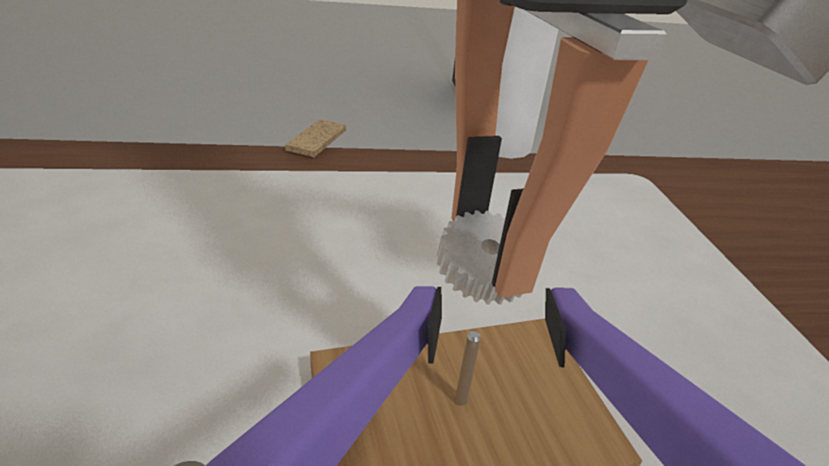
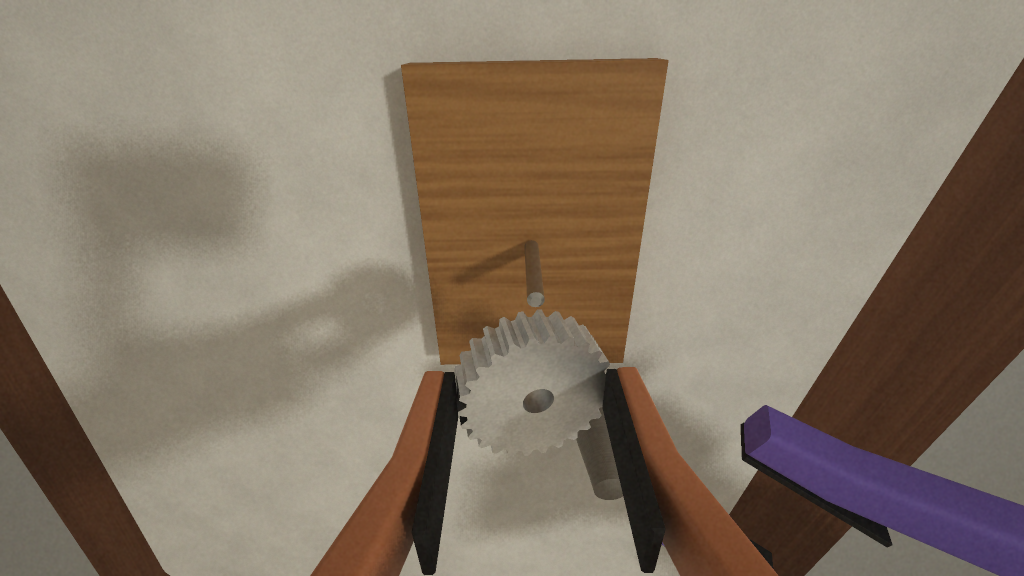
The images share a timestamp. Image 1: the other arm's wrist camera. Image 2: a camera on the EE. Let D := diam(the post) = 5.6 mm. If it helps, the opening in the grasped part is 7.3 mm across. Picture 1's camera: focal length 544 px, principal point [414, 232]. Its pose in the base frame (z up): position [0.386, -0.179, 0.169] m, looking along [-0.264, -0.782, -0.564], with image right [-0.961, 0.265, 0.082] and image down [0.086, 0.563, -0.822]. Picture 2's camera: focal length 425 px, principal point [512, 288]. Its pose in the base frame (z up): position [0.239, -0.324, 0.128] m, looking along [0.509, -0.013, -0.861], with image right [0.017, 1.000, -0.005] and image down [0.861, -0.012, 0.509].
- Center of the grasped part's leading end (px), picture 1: [484, 264]
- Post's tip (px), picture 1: [474, 334]
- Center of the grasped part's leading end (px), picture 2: [527, 371]
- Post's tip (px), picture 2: [536, 301]
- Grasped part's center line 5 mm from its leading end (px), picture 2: [532, 386]
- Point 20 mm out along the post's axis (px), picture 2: [539, 341]
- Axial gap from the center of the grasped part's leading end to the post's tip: 32.5 mm
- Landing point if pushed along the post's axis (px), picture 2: [524, 300]
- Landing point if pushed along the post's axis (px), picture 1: [472, 328]

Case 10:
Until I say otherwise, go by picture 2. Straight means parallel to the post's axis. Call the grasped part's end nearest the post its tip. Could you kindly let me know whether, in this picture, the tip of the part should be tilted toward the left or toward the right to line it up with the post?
The tip should be tilted toward the right.
